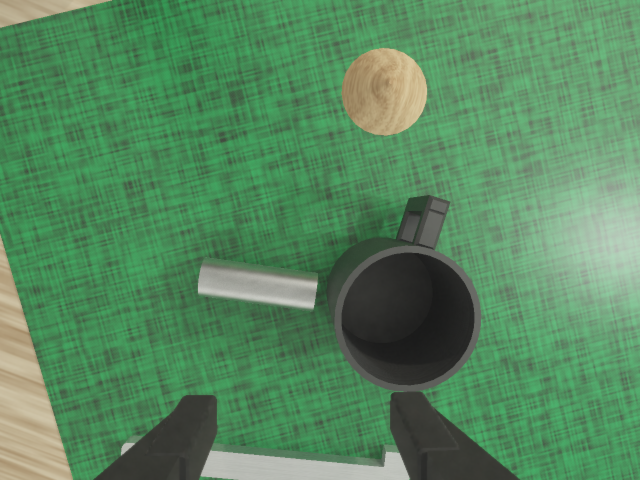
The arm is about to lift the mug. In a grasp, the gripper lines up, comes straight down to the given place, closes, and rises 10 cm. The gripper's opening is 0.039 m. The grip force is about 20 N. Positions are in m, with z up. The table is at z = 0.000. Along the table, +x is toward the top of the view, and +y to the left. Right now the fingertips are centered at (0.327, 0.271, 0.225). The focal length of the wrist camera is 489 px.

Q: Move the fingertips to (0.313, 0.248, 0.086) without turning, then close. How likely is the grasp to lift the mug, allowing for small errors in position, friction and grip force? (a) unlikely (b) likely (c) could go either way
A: c

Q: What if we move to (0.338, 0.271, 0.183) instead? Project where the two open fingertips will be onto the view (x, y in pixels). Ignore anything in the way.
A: (240, 324) and (366, 322)

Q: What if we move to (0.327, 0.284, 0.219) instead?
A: (167, 403) and (331, 401)

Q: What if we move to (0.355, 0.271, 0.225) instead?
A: (216, 292) and (390, 291)
